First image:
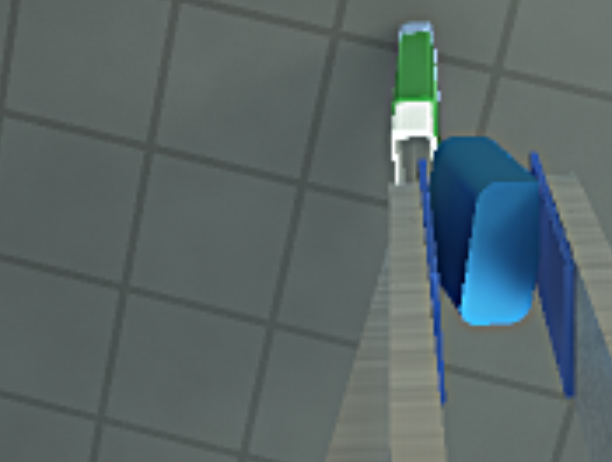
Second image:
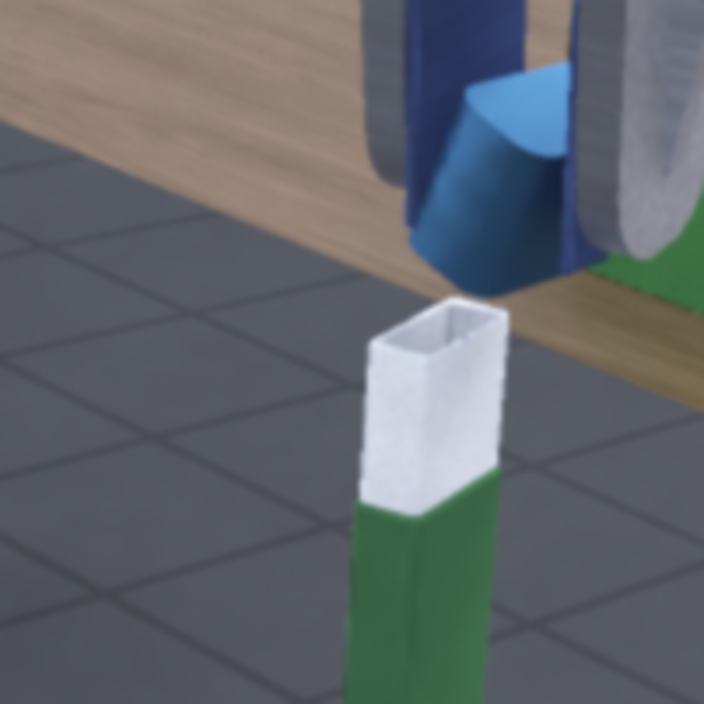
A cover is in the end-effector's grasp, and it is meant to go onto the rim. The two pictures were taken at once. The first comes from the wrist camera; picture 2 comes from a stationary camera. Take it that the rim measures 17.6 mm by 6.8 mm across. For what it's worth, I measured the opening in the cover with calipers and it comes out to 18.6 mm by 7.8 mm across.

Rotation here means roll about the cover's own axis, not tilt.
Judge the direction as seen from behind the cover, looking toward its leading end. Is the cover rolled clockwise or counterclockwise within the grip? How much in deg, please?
clockwise, 11.5°
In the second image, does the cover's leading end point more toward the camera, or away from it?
away
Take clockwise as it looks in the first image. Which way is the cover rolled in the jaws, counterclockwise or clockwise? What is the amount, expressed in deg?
clockwise, 11.5°
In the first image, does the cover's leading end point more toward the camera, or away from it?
away
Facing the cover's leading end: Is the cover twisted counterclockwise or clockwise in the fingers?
counterclockwise
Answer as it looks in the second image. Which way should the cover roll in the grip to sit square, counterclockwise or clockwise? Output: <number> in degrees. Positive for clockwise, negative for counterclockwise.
-11.5
